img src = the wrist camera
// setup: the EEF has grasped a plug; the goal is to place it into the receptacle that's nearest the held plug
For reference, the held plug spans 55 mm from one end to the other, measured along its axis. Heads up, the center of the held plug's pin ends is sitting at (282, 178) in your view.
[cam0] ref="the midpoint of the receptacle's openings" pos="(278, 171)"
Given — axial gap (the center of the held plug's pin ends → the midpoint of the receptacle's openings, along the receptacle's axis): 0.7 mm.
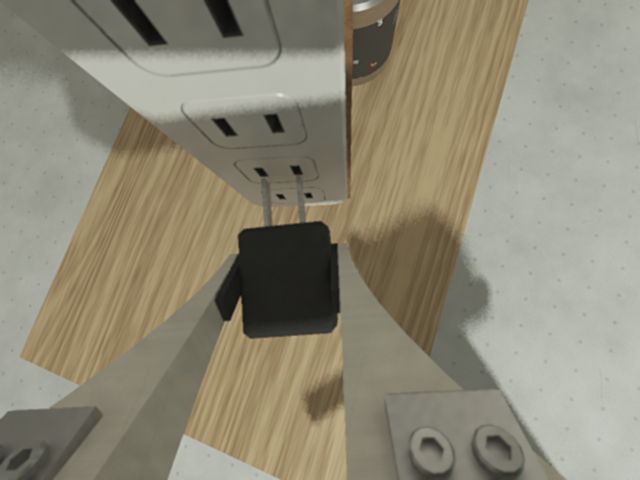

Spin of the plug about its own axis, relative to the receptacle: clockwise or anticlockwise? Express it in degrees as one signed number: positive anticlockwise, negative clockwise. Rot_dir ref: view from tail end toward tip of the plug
-1
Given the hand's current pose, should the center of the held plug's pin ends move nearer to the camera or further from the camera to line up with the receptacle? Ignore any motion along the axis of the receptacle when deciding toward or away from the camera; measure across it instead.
Nearer
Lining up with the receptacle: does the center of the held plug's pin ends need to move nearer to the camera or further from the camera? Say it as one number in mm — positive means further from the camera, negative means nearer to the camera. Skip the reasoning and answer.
-5.0
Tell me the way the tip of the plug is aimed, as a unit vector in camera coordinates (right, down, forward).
[-0.09, -0.99, 0.11]
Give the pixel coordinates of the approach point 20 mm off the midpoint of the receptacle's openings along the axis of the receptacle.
(278, 227)
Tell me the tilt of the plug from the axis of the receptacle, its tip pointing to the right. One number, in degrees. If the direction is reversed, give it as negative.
-4
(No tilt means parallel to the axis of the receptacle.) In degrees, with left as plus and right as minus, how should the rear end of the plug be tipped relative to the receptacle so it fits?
+4°
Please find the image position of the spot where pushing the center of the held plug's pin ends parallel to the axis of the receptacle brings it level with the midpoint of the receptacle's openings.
(282, 176)
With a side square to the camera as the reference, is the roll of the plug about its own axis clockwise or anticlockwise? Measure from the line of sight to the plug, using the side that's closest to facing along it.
Anticlockwise
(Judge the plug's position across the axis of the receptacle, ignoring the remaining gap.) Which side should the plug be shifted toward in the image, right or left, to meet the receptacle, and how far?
Left, 1.2 mm
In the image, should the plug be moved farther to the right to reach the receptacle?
No
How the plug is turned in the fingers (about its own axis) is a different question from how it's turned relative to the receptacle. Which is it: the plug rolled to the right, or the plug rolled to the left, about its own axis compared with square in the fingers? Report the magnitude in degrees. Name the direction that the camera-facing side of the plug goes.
Right, 1°
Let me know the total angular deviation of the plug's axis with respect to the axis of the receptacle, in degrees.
5°
